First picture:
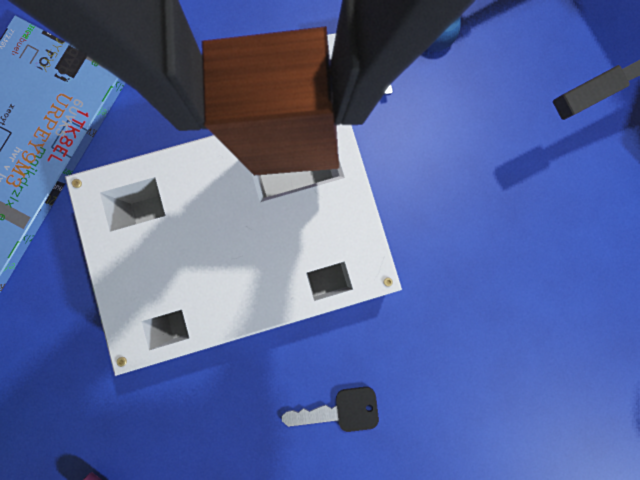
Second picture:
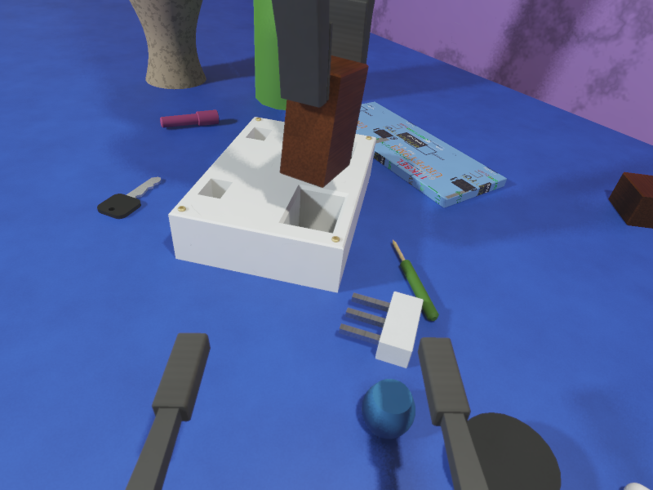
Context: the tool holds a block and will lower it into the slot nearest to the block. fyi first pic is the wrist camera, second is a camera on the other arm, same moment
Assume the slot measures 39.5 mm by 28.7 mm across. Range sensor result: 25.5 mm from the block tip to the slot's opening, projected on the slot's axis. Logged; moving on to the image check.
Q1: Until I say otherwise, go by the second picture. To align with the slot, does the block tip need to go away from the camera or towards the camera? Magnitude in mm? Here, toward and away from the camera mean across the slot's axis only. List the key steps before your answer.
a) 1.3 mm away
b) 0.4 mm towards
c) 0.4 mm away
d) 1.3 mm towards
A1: The second picture: tip at (315, 170), slot at (315, 207)
The first picture: tip at (295, 143), slot at (293, 158)
Let g be the gap along the axis, d the offset away from the second picture's camera, and s the offset to the right in the second picture
s ≈ -1.7 mm
In the second picture it looks 20.4 mm out along the axis: 0.83 g + 0.56 d = 20.4
In the first picture it looks 1.8 mm across the axis (right is positive): -0.96 d - 0.3 s = 1.8
Solving: g = 25.5 mm, d = -1.3 mm
Final answer: a
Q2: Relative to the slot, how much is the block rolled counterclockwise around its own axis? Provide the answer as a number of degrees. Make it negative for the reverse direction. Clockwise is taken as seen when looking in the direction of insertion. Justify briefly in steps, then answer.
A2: Across its tip, its midline runs from (296, 163) to (335, 176)
Matched to the slot, that would run from (295, 165) to (337, 174)
So it's rolled about 13° clockwise
Final answer: -13
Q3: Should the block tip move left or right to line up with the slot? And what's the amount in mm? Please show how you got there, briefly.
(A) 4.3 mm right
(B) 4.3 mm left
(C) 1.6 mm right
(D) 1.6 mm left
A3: Tip at (315, 170), slot at (315, 207)
Gap along the axis ≈ 25.5 mm
Pushed straight in, it lands at (313, 208)
Its miss has a component of 2.8 px left
Scale that way ≈ 1.7 px/mm
Offset = 2.8 / 1.7 = 1.6 mm
Final answer: C
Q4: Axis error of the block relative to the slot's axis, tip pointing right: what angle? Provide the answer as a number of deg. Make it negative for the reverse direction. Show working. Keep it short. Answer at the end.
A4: Tip at (315, 170)
50 mm back along its center line: (329, 76)
If it were straight, that would be at (322, 78)
The difference has a component of 6.7 px right
At about 2.06 px/mm, that's 6.7 / 2.06 = 3.3 mm
Its rear end leans asin(3.3 / 50) = 4° that way, so its tip points left
Final answer: -4
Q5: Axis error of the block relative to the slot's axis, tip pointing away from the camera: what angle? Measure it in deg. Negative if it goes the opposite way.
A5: -5
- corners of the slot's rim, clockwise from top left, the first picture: (246, 142), (323, 120), (340, 175), (262, 197)
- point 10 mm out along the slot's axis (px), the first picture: (292, 152)
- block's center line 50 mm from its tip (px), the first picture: (269, 85)
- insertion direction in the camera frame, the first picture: [-0.02, 0.08, 1.00]
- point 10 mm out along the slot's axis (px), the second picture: (317, 192)
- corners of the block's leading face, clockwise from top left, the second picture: (281, 174), (310, 154), (347, 166), (322, 187)
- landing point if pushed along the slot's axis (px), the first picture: (297, 160)
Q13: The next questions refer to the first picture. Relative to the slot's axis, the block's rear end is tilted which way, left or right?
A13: left
